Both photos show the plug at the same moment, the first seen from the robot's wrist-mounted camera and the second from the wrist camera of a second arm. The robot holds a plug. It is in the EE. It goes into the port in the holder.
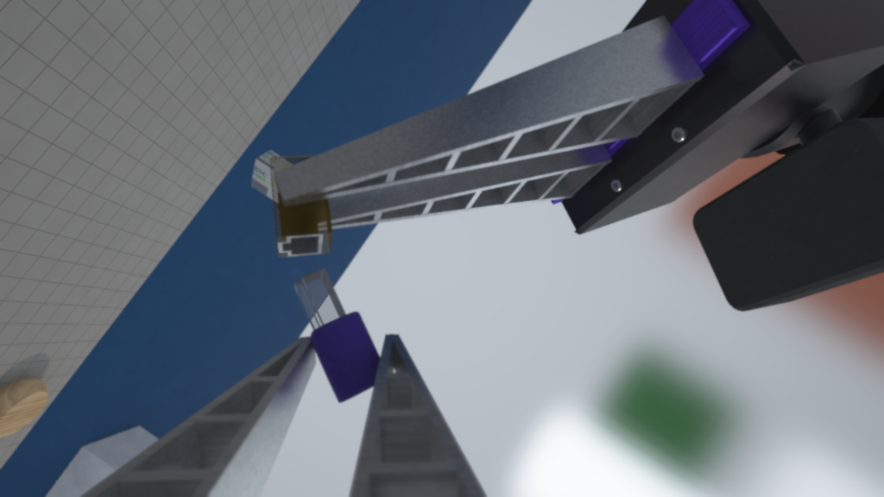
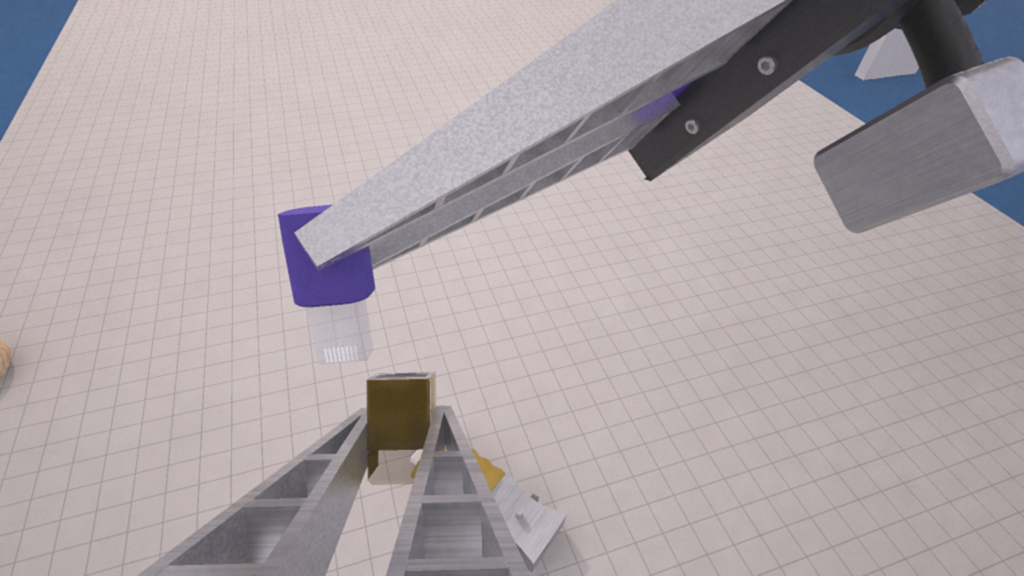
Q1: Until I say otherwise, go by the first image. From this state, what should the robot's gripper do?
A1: Swing the plug's back end 17° to the left and 5° nearer to the camera, pivoting on its tip. Move the plug 1 mm to the left and 13 mm nearer to the camera. Then push it straight in.
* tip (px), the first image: (312, 277)
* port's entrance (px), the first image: (304, 245)
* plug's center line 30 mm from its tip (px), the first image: (355, 372)
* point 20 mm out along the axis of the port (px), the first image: (312, 318)
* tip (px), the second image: (346, 357)
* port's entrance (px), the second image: (402, 375)
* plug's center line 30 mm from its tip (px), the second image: (325, 233)
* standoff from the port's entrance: 5 mm
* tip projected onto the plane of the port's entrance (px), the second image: (346, 377)
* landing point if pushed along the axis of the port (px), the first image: (310, 261)
